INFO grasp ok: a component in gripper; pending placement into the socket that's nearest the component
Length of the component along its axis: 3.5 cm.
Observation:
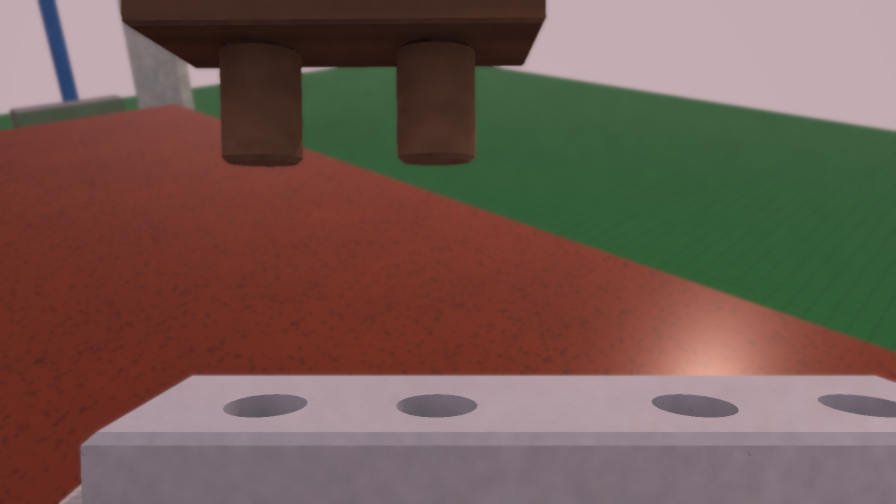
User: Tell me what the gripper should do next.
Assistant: It's lined up and straight, so slide it straight in.
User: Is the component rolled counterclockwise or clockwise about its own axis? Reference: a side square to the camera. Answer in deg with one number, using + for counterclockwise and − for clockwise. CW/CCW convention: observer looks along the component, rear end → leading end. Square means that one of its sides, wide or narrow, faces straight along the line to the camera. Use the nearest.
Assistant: -9
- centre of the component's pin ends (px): (349, 163)
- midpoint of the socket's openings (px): (351, 405)
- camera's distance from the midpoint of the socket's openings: 7.6 cm
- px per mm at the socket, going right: 8.7
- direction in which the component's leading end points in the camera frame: [0.01, 1.00, 0.04]
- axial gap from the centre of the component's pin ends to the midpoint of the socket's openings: 28.1 mm
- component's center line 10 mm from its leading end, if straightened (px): (349, 75)
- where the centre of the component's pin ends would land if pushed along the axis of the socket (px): (351, 404)
